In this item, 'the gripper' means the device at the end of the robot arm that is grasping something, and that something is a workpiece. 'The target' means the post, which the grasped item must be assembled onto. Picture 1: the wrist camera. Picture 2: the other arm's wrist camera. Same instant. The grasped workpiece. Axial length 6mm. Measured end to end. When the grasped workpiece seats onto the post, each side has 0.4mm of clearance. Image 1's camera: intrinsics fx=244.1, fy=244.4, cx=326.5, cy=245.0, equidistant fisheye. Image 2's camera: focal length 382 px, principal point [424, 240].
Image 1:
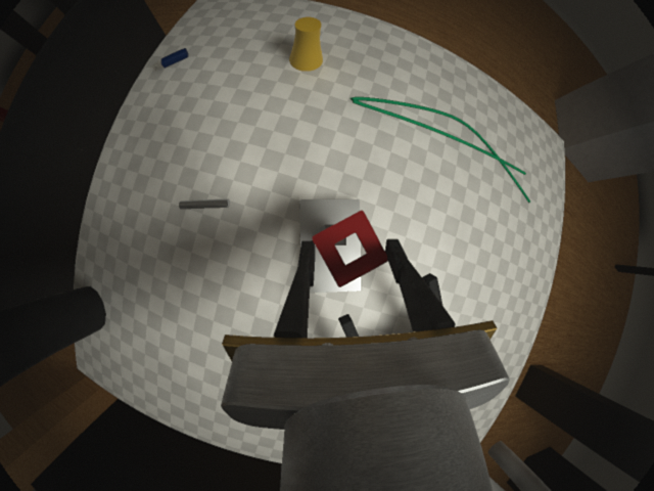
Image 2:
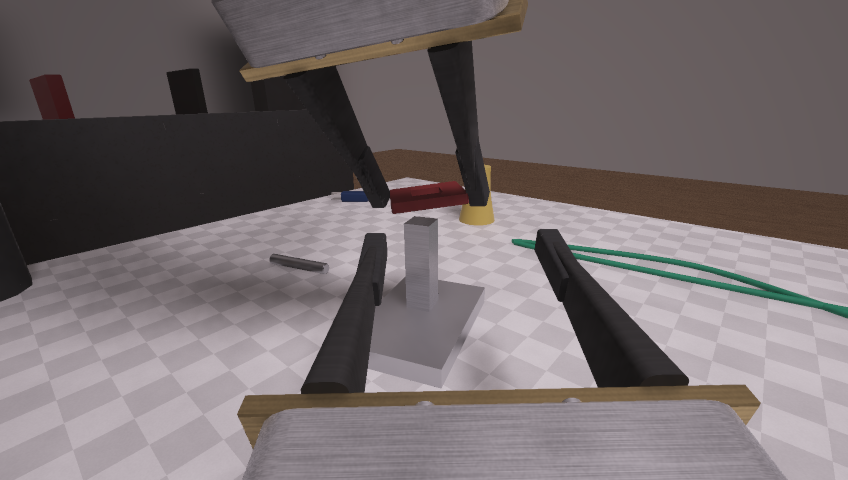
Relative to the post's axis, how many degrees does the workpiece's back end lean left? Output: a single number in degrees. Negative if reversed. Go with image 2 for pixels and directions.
6
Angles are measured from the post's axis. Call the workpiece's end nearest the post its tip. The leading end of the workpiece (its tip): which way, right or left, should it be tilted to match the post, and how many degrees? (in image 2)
Left, 6°
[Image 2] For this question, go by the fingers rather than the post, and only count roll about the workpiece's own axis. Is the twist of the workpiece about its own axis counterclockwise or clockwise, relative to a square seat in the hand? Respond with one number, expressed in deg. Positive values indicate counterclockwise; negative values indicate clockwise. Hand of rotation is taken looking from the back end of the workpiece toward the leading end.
27
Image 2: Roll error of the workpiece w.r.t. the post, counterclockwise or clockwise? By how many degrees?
Counterclockwise, 27°
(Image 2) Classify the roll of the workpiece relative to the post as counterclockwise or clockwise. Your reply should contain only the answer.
Counterclockwise
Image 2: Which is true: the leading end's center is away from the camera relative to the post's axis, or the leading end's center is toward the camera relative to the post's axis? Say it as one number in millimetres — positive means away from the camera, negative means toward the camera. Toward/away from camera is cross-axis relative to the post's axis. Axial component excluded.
-12.2
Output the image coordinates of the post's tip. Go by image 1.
[335, 234]
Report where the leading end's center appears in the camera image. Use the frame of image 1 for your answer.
[350, 248]
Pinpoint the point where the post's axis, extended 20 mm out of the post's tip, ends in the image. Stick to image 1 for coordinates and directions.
[339, 234]
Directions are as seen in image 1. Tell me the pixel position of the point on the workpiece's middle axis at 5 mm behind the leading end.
[350, 249]
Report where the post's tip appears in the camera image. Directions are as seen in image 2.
[421, 221]
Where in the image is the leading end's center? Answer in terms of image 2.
[427, 200]
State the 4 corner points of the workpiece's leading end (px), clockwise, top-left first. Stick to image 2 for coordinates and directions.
[391, 198], [456, 189], [469, 203], [392, 214]
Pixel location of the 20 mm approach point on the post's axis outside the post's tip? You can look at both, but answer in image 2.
[420, 188]
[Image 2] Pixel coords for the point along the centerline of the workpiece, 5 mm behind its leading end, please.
[426, 192]
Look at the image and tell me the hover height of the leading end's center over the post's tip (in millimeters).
15.7 mm
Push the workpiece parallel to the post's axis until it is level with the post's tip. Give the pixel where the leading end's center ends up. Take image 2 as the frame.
[427, 227]
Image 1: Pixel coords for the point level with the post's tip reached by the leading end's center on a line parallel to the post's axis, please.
[346, 247]
